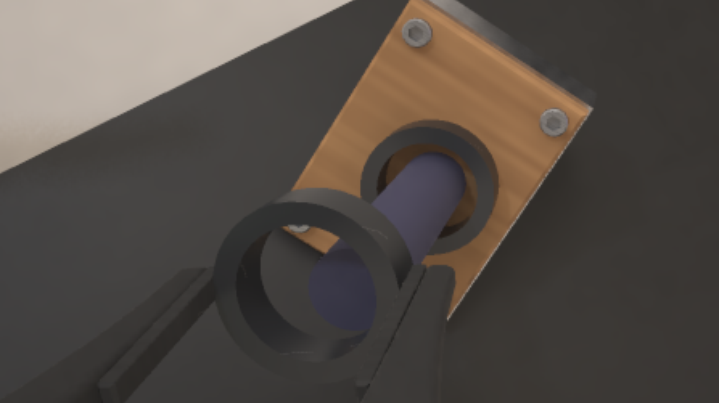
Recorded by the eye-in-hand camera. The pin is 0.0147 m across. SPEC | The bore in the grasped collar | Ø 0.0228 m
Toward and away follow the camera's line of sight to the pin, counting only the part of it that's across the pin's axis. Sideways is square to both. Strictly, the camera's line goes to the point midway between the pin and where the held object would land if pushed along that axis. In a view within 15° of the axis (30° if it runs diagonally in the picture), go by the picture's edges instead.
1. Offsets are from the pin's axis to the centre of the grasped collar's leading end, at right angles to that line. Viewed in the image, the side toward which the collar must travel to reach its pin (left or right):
Right
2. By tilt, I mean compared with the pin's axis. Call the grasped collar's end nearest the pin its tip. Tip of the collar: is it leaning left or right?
Right.
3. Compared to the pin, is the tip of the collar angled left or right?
Right.
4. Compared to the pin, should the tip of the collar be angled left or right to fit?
Left.
